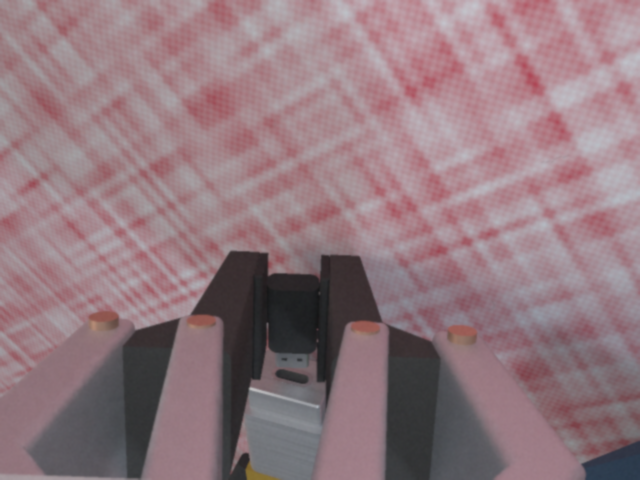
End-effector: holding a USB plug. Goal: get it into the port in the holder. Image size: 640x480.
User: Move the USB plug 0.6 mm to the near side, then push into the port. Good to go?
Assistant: No. Swing the USB plug's tail end 3 degrees left, pivoting on its tip. Turn it 18 degrees clockwise, as seen from its tail end. Then make that move, and slide it straight in.
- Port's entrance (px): [292, 376]
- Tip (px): [292, 364]
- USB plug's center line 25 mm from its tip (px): [293, 291]
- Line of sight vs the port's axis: 40 degrees
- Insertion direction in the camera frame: [0.03, 0.77, 0.64]
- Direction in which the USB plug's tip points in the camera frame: [-0.03, 0.75, 0.66]
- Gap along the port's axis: 3.8 mm
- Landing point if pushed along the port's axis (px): [293, 374]
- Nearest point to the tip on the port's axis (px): [291, 366]
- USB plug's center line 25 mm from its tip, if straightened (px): [286, 290]
